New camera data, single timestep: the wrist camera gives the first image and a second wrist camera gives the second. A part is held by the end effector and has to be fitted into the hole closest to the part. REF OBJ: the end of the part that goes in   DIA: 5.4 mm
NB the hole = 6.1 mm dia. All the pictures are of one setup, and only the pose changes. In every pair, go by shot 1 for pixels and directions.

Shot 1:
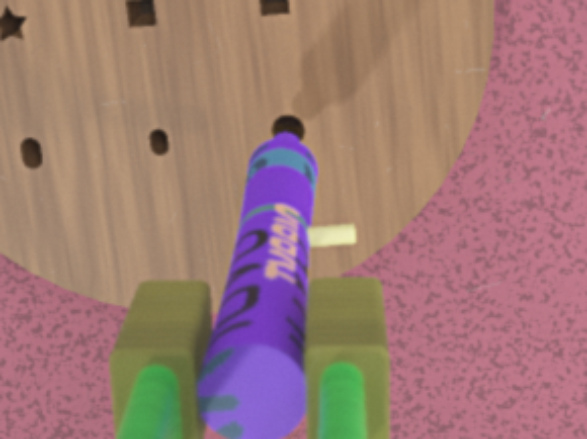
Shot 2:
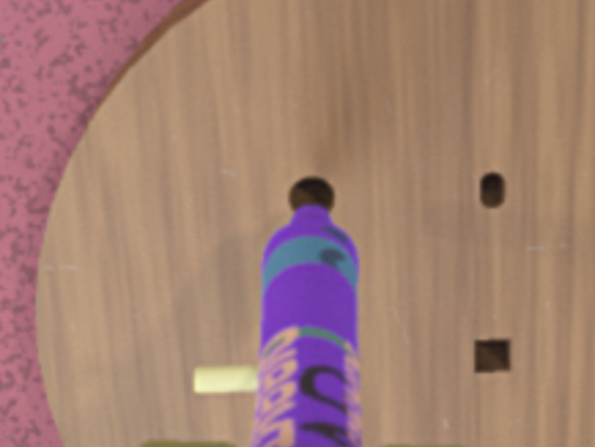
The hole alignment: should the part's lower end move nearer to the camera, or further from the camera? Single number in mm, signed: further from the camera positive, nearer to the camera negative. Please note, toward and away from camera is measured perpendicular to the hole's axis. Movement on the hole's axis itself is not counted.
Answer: 0.0
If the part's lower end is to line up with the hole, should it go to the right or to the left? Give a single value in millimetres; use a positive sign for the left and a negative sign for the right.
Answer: 0.0

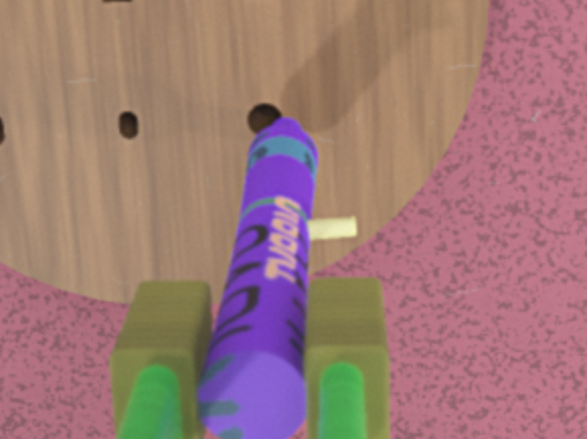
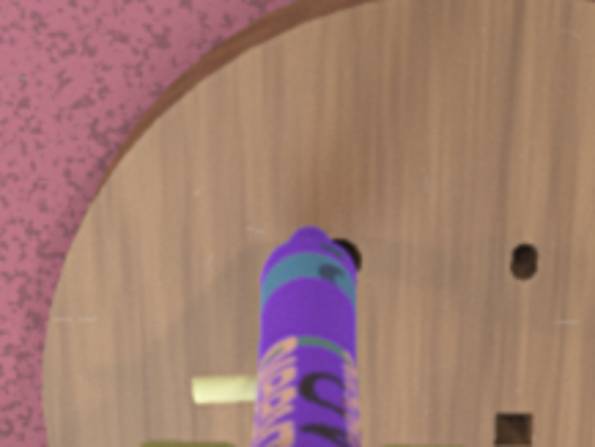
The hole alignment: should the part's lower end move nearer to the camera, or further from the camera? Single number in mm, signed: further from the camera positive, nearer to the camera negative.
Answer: -1.4
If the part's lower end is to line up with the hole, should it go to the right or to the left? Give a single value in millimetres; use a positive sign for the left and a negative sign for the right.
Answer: 4.0

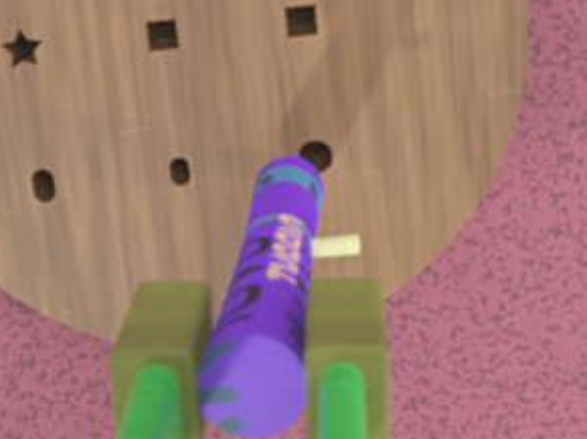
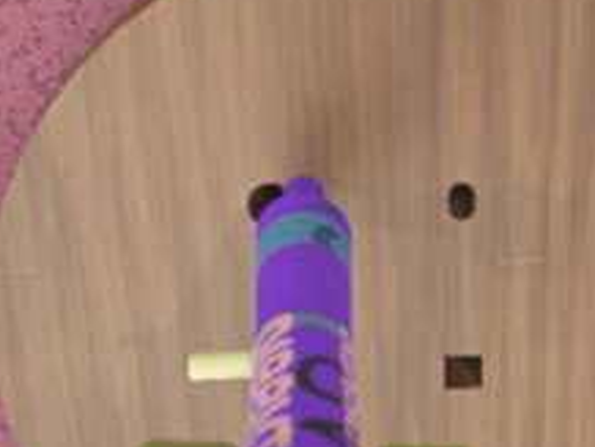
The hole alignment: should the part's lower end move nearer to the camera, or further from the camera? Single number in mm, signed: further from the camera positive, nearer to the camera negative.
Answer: -1.6
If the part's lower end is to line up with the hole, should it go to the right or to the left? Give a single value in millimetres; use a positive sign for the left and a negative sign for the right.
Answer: -4.2

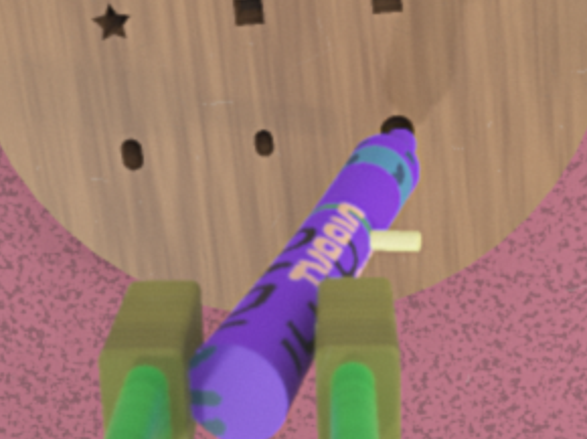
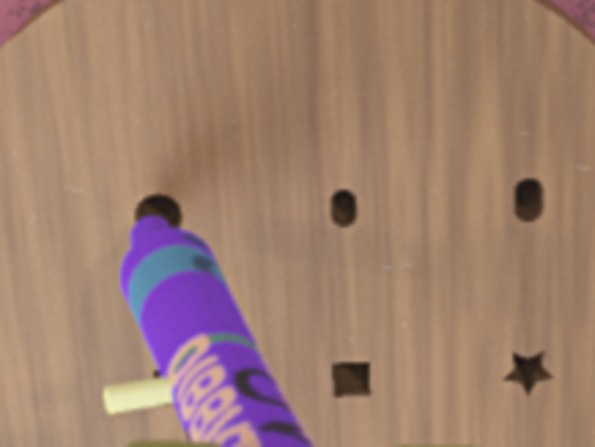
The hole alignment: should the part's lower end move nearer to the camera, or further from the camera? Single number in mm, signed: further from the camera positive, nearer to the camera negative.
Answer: 0.2
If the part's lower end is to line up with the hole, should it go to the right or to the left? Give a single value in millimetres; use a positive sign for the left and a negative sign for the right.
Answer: 0.3
